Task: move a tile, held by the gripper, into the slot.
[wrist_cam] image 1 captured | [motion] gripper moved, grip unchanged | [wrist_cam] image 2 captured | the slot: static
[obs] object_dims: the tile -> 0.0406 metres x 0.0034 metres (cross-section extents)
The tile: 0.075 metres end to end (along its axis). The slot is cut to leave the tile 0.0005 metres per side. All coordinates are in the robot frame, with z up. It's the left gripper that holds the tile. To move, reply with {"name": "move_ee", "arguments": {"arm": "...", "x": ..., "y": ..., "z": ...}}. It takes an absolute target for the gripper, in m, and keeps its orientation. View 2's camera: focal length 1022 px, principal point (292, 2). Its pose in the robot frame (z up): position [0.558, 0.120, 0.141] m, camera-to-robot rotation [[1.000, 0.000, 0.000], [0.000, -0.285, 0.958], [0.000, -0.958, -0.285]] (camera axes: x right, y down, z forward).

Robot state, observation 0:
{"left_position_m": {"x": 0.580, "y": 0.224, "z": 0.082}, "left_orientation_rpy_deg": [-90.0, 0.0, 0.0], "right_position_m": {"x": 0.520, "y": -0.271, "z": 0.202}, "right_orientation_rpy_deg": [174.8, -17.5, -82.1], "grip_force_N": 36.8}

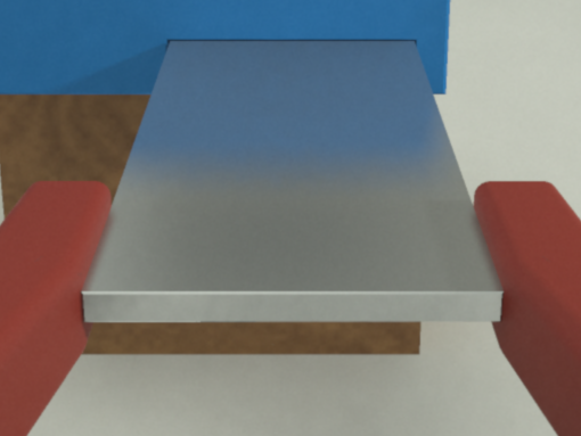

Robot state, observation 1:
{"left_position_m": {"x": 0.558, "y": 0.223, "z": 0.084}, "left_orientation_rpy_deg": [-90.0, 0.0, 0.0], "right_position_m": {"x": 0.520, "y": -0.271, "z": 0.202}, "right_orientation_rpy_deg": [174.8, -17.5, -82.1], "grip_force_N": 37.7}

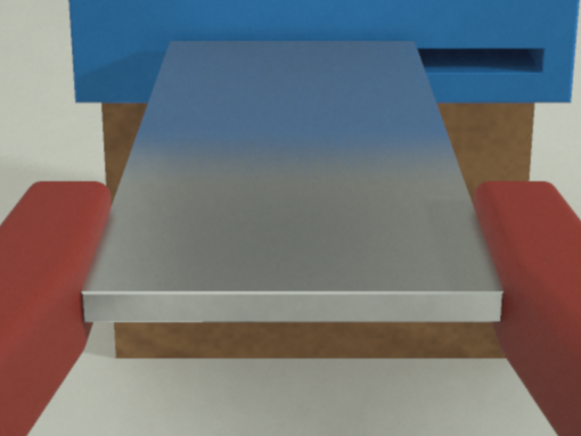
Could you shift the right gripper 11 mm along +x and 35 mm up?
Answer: {"name": "move_ee", "arguments": {"arm": "right", "x": 0.531, "y": -0.271, "z": 0.237}}
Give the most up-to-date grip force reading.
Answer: 37.7 N
